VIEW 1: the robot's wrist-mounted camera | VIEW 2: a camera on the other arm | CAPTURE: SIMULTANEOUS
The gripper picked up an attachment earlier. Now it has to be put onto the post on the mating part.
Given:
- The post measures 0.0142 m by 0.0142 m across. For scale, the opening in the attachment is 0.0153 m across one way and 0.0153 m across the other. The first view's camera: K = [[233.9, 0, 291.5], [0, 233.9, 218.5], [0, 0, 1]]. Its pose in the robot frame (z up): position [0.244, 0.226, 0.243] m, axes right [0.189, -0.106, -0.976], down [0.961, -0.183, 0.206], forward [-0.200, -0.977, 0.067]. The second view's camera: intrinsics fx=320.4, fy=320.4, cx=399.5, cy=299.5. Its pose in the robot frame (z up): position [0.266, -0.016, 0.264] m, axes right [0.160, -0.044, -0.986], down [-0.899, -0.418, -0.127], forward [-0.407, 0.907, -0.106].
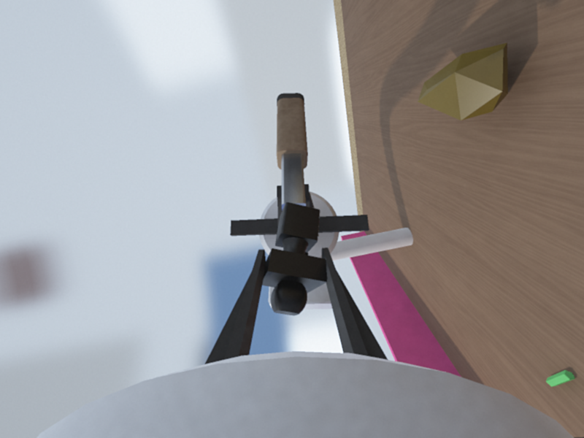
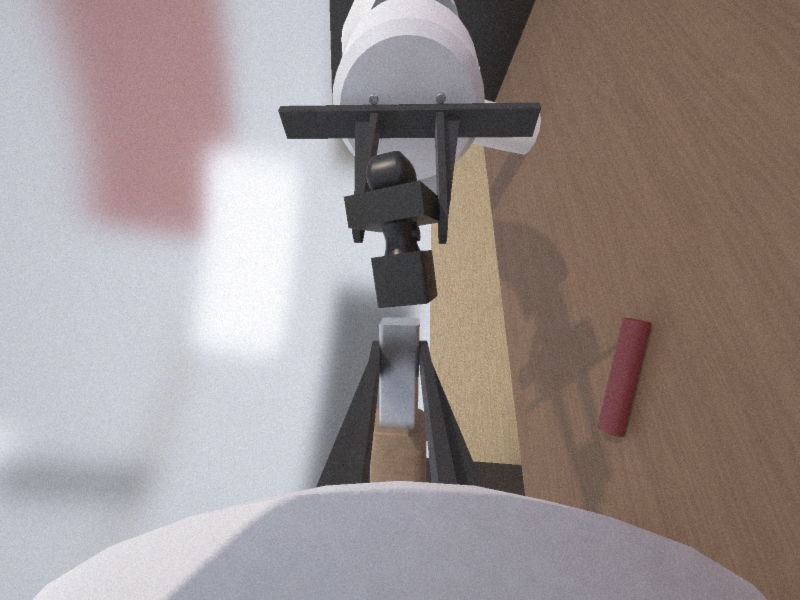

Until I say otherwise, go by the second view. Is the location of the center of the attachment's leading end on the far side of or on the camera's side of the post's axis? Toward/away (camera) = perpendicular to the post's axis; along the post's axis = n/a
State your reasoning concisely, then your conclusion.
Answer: The second view: leading end at [409, 301], post at [400, 321]
The first view: leading end at [299, 213], post at [293, 209]
Let g be the gap along the axis, d the offset away from the second view's camera, and s the offset to the right in the second view
s ≈ 3.2 mm
In the second view it looks 7.4 mm out along the axis: 0.98 g + 0.2 d = 7.4
In the first view it looks 2.4 mm out along the axis: 0.86 g - 0.5 d - 0.02 s = 2.4
Solving: g = 6.3 mm, d = 6.0 mm
Answer: Far side
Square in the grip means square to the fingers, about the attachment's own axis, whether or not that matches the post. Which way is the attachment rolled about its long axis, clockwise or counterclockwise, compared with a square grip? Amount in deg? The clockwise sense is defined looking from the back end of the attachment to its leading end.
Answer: Clockwise, 14 degrees
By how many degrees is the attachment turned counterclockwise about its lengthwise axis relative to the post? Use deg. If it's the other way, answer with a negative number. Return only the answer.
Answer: -14
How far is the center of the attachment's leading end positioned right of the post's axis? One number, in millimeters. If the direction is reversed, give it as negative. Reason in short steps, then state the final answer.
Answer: Leading end at [409, 301], post at [400, 321]
Gap along the axis ≈ 6.4 mm
Pushed straight on, it lands at [408, 318]
Its miss has a component of 8.4 px right
Scale that way ≈ 2.65 px/mm
Offset = 8.4 / 2.65 = 3.2 mm
Answer: 3.2
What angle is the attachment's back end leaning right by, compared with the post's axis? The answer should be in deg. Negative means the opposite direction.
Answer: -8
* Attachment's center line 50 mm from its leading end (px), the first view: [287, 305]
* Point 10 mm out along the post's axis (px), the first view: [294, 224]
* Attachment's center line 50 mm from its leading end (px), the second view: [391, 167]
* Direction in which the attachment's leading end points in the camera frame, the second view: [0.14, 0.98, 0.12]
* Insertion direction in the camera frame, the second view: [-0.01, 0.99, 0.13]
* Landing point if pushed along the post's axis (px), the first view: [298, 204]
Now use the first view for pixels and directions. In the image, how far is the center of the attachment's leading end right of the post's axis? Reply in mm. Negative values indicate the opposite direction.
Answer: 3.1
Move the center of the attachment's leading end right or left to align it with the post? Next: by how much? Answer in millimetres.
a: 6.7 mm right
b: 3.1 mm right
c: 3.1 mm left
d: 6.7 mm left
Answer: c
